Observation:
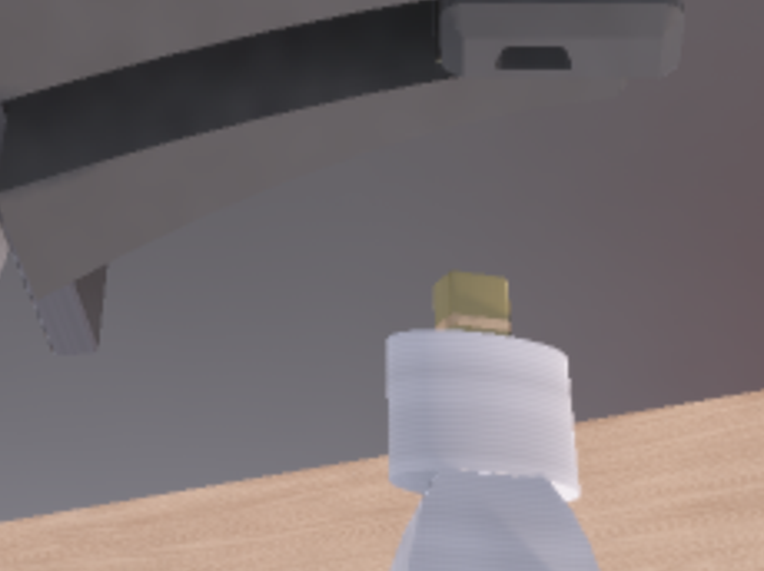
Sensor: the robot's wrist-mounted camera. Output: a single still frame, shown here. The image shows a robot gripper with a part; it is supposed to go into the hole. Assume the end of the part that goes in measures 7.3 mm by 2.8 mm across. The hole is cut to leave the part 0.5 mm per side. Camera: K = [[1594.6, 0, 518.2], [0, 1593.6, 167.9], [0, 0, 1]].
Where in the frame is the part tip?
(474, 281)
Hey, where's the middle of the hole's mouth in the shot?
(533, 58)
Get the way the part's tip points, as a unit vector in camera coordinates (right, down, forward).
[-0.06, -0.78, 0.62]
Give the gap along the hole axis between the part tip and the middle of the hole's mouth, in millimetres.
28 mm
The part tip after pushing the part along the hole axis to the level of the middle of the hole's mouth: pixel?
(476, 60)
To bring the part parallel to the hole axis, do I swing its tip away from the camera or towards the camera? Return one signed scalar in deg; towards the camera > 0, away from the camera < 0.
0.0
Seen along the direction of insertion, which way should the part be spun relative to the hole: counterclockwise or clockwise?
It should be spun counterclockwise.
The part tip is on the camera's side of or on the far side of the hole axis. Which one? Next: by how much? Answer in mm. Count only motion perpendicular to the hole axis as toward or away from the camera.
0 mm
